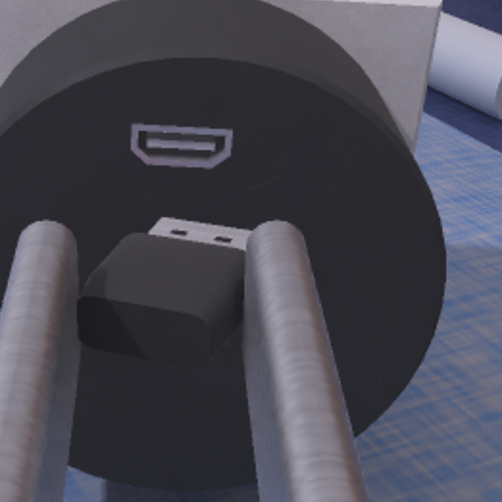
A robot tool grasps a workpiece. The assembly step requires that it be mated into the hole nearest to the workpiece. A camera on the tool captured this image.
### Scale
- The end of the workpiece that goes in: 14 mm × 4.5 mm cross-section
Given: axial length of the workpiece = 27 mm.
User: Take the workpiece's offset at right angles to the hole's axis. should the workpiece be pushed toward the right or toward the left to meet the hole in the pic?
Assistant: toward the left
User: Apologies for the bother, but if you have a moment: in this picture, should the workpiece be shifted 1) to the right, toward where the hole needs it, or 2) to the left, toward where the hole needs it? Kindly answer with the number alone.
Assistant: 2
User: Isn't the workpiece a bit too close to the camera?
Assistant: No
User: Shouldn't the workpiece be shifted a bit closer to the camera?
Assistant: Yes
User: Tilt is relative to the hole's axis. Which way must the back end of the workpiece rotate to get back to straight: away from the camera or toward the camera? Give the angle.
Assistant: Away from the camera, 3°
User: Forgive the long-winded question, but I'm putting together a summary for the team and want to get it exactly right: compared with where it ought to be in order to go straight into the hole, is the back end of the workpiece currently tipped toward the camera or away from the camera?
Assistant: Toward
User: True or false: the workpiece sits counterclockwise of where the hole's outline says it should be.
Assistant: True.
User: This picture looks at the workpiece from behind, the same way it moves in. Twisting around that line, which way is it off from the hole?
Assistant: Counterclockwise.
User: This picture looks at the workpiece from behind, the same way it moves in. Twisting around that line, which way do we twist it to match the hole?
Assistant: Clockwise.
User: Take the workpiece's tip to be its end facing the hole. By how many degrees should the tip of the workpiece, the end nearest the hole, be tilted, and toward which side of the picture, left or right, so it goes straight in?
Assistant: 20° to the left
